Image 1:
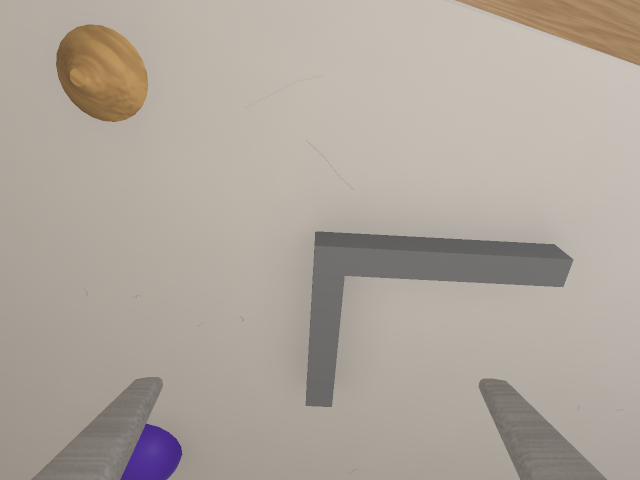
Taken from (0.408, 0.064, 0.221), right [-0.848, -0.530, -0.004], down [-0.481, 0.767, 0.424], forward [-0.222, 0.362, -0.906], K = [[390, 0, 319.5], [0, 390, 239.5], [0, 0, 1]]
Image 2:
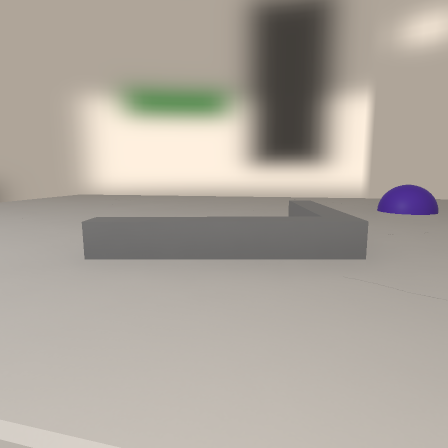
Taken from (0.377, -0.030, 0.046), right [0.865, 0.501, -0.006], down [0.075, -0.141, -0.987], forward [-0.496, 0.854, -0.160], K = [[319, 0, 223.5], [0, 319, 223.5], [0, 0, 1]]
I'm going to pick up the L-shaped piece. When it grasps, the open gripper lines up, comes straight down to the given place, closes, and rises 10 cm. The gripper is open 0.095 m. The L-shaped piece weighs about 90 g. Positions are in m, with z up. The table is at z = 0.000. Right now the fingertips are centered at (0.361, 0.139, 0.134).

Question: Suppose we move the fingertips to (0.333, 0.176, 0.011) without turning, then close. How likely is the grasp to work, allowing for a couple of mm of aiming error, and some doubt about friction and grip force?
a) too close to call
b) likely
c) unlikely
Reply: b

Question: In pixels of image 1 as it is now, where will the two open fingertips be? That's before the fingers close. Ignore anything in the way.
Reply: (253, 291) and (403, 292)

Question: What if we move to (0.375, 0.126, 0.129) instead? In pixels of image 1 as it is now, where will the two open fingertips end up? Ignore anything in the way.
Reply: (141, 322) and (467, 323)

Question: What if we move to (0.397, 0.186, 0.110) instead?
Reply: (49, 375) and (301, 376)

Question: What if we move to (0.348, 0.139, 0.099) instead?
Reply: (228, 329) and (473, 331)

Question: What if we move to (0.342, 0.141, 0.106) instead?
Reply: (236, 350) and (488, 351)
